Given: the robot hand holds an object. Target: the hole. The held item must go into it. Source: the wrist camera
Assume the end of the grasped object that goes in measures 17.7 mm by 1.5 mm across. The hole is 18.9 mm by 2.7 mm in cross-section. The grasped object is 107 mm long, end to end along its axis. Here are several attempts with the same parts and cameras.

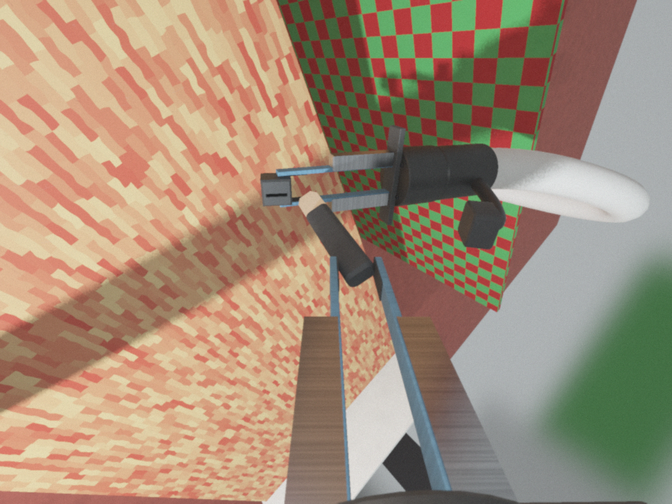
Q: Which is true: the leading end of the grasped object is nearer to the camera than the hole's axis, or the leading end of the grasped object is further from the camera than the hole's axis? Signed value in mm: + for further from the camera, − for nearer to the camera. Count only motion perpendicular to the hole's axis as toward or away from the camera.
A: -8

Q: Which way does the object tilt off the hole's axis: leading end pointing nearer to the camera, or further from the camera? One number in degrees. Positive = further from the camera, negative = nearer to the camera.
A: -6.2

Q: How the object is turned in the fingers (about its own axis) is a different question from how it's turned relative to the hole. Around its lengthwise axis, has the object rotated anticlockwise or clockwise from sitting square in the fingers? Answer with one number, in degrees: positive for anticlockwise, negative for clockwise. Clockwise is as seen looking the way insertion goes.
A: +29.0

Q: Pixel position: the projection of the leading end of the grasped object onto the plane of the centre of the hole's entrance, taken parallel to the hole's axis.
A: [301, 183]

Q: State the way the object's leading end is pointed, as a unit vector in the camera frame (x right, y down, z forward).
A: [-0.36, -0.57, 0.74]

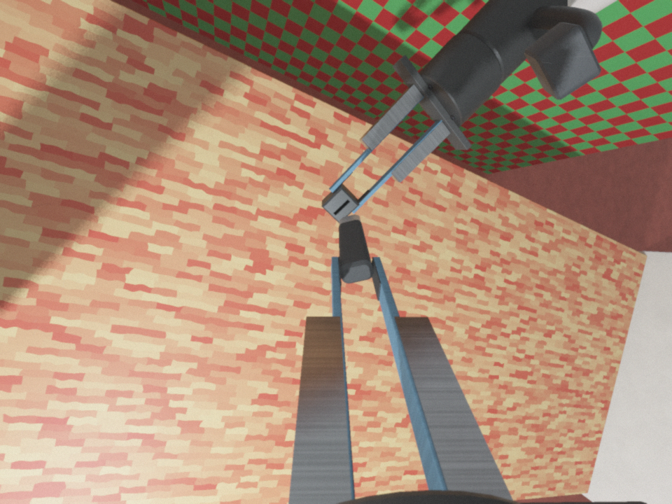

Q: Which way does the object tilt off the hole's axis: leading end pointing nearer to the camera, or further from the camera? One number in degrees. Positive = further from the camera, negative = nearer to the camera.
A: +2.3

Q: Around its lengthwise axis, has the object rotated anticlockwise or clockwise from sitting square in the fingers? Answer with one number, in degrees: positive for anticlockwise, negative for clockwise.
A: +15.6

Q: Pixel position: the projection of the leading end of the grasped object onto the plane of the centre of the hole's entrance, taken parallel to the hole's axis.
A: [347, 206]

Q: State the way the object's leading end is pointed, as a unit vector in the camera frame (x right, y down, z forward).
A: [0.01, -0.41, 0.91]

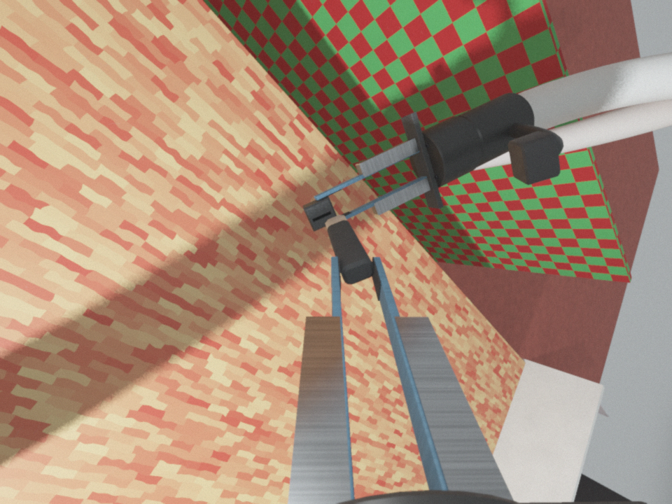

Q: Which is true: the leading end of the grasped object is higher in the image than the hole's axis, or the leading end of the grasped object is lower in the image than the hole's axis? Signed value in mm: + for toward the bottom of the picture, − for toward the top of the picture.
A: -4

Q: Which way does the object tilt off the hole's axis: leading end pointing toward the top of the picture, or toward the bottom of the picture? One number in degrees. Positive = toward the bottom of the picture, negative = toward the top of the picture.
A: -6.0

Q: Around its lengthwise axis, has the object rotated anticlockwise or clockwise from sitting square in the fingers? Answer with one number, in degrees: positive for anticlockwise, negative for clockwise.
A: +22.0

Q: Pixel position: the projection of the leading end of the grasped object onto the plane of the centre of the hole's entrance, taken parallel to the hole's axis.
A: [330, 212]

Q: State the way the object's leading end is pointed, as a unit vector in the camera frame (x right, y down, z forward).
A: [-0.12, -0.40, 0.91]

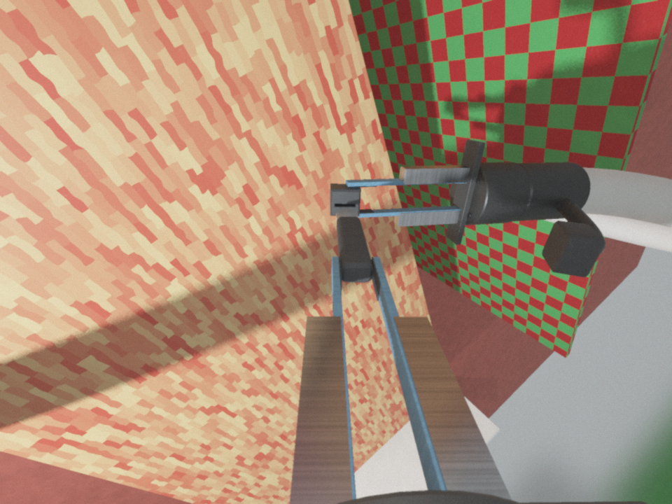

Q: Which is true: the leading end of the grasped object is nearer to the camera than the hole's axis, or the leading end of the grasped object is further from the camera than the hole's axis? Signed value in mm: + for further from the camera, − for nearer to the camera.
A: 0

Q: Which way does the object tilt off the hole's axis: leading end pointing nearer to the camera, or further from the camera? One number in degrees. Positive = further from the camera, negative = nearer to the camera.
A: 0.0

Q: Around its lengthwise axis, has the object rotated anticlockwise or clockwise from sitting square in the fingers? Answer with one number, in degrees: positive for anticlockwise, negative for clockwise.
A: 0.0

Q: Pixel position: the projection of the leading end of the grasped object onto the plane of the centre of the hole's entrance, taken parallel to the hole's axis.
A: [345, 205]

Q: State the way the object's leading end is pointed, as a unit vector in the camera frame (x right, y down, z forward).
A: [-0.02, -0.47, 0.88]
